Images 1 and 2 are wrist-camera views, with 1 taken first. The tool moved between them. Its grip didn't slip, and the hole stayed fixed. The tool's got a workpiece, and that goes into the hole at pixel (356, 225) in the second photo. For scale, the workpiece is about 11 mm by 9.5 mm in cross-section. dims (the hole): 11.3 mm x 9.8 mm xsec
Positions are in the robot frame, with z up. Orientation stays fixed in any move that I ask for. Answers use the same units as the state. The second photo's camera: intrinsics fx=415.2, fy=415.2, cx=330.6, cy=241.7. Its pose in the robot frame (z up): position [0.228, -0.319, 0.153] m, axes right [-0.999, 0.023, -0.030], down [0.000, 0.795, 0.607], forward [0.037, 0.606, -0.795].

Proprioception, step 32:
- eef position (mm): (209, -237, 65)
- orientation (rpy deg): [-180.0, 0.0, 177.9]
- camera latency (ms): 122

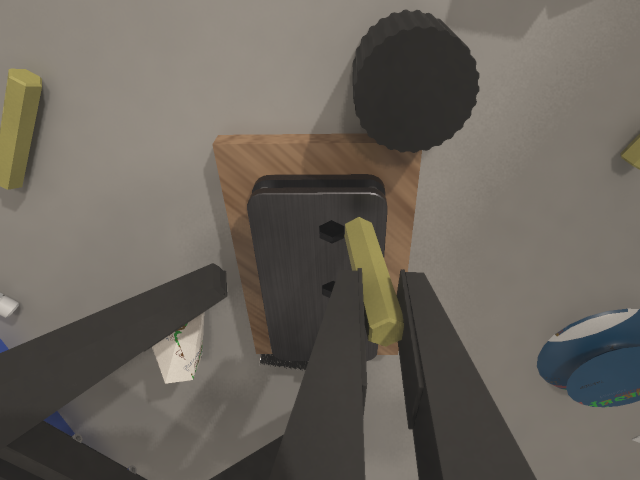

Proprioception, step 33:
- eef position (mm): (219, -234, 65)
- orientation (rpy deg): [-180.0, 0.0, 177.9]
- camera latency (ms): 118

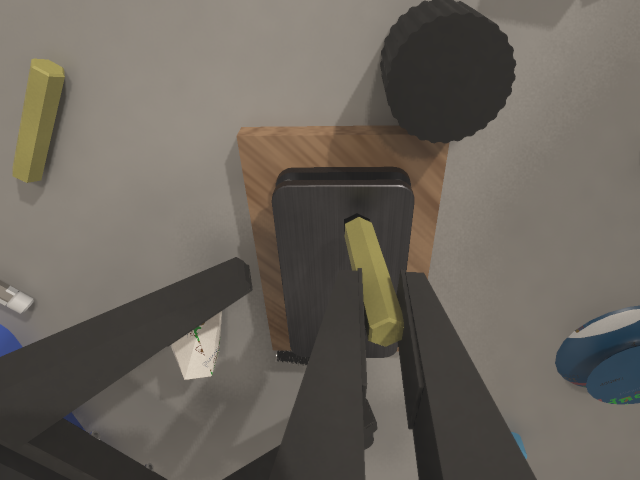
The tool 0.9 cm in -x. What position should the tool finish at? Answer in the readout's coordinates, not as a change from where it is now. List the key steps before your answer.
Now at (219, -234, 65)
Move by (-9, 0, 0)
x: 219 - 9 = 210
y: -234 + 0 = -234
z: 65 + 0 = 65
=> (210, -234, 65)
